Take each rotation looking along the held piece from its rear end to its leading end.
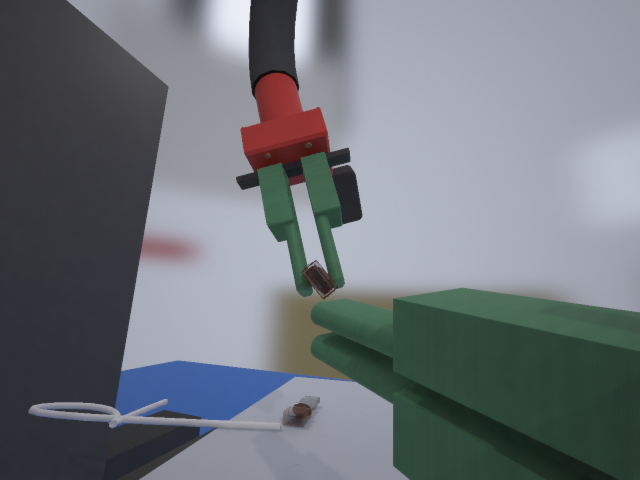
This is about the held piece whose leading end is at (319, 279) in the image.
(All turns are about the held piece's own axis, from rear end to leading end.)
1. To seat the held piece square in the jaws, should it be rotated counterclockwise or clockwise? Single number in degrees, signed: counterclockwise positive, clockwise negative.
+26
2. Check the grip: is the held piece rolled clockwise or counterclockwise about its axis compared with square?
Clockwise
